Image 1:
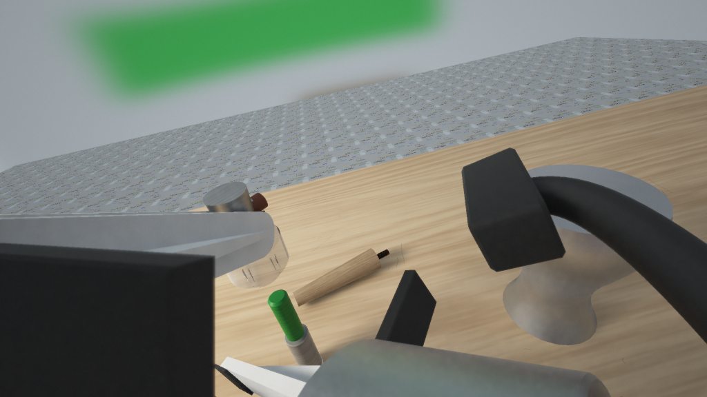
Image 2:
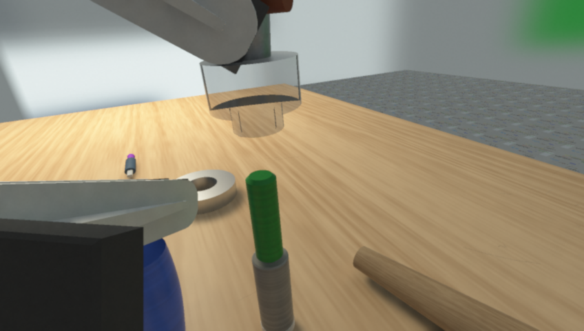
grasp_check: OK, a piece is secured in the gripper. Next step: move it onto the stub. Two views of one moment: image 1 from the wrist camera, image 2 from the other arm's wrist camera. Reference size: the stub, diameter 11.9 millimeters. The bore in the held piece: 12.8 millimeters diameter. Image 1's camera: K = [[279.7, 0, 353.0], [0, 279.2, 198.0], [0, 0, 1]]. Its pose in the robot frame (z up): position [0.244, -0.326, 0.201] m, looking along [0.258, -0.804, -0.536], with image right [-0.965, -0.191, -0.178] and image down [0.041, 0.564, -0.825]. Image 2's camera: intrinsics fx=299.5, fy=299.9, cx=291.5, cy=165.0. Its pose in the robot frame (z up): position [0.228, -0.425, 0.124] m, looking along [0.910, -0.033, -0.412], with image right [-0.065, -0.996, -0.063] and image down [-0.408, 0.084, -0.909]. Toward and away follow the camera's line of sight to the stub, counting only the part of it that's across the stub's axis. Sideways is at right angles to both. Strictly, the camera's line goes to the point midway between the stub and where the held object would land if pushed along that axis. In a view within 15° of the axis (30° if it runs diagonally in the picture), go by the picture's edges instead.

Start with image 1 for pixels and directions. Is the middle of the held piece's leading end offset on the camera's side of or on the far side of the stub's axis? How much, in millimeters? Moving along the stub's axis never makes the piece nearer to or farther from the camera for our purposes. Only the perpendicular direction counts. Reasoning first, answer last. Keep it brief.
Image 1: lower end at [264, 273], stub at [276, 296]
Image 2: lower end at [258, 128], stub at [260, 174]
Let g be the gap along the axis, d the offset away from image 1's camera, and s the offset to the right in image 1
s ≈ -0.4 mm
In image 1 it looks 14.0 mm out along the axis: 0.7 g + 0.71 d = 14.0
In image 2 it looks 1.4 mm across the axis (right is positive): 0.77 d + 0.64 s = 1.4
Solving: g = 17.8 mm, d = 2.2 mm
Answer: far side, 2.2 mm

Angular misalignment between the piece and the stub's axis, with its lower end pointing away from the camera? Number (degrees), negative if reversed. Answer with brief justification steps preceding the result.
Lower end at [264, 273]
50 mm back along its center line: [229, 201]
If it were straight, that would be at [226, 200]
The difference has a component of 1.9 px towards the camera
At about 0.94 px/mm, that's 1.9 / 0.94 = 2.0 mm
Its upper end leans asin(2.0 / 50) = 2° that way, so its lower end points away from the camera
Answer: +2

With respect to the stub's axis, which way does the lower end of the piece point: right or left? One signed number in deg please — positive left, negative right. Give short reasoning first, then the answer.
Lower end at [264, 273]
50 mm back along its center line: [229, 201]
If it were straight, that would be at [226, 200]
The difference has a component of 1.8 px right
At about 2.37 px/mm, that's 1.8 / 2.37 = 0.8 mm
Its upper end leans asin(0.8 / 50) = 1° that way, so its lower end points left
Answer: +1
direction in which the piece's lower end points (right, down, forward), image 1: [0.14, 0.82, 0.56]
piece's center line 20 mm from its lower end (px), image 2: [251, 71]
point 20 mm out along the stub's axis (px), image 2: [254, 124]
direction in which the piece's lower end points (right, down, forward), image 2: [0.08, 0.89, 0.45]
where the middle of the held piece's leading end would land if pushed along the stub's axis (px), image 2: [263, 172]
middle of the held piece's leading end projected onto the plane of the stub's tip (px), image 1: [274, 294]
